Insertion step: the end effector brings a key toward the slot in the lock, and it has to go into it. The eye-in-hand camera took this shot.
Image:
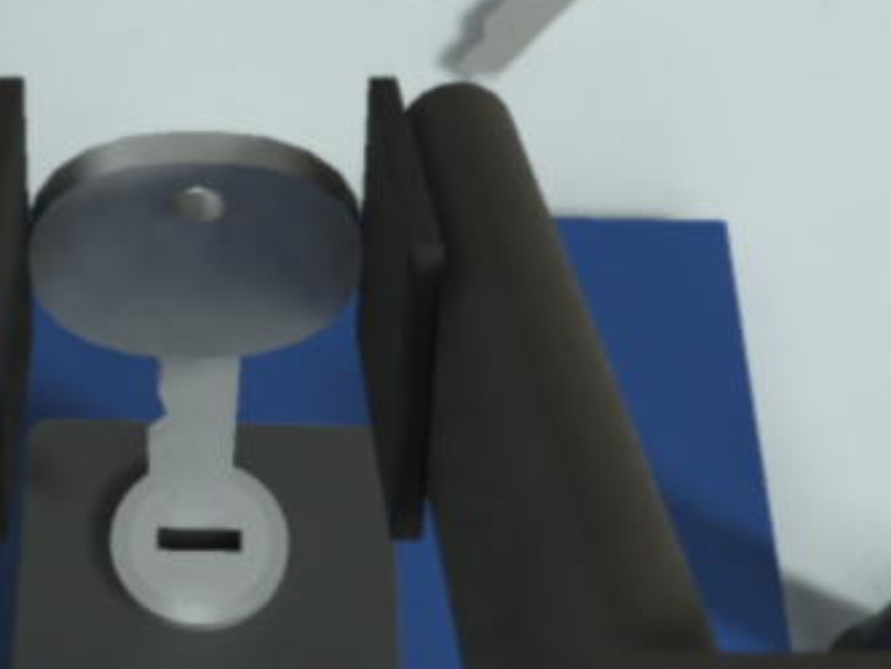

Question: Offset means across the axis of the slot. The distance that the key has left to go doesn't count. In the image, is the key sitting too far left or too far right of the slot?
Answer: Left
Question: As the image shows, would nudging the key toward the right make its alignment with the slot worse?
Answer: No
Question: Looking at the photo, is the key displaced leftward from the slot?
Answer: Yes
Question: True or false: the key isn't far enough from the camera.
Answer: True
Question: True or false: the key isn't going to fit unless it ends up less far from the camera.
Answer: False
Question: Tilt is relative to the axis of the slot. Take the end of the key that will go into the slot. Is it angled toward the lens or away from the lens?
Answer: Toward the lens
